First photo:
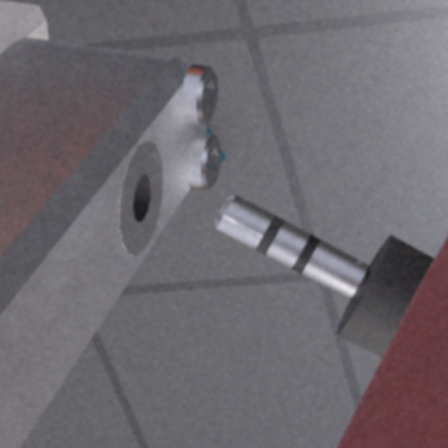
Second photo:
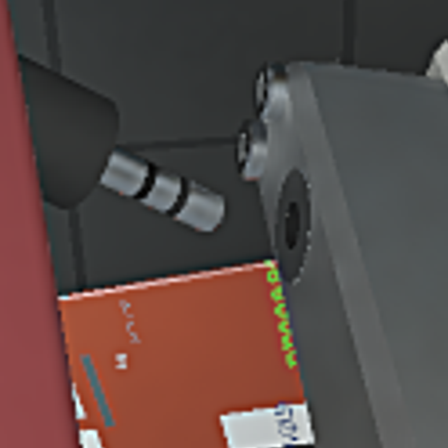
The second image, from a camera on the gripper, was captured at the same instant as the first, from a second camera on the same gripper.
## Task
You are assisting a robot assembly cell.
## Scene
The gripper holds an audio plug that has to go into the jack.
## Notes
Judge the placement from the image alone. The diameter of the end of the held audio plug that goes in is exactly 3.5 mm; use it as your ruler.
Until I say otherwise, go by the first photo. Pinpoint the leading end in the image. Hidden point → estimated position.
[221, 209]
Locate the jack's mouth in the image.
[141, 198]
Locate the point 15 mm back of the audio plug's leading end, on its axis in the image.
[373, 289]
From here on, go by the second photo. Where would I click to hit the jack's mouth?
[292, 225]
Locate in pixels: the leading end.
[216, 215]
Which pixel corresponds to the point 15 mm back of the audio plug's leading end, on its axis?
[74, 148]
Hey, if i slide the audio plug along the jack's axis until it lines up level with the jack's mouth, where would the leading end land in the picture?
[292, 224]
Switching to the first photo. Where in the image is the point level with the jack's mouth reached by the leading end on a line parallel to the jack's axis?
[142, 198]
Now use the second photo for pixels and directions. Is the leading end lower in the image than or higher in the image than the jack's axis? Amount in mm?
higher, 0.1 mm
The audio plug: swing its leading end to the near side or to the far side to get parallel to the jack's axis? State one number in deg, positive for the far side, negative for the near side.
-19
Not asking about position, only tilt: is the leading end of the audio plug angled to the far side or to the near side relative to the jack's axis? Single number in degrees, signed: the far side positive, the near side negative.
19
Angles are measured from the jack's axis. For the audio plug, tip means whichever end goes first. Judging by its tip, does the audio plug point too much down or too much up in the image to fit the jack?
down
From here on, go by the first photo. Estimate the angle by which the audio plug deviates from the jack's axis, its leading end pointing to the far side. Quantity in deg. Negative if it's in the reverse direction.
-13
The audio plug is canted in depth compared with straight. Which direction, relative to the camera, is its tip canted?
Toward the camera
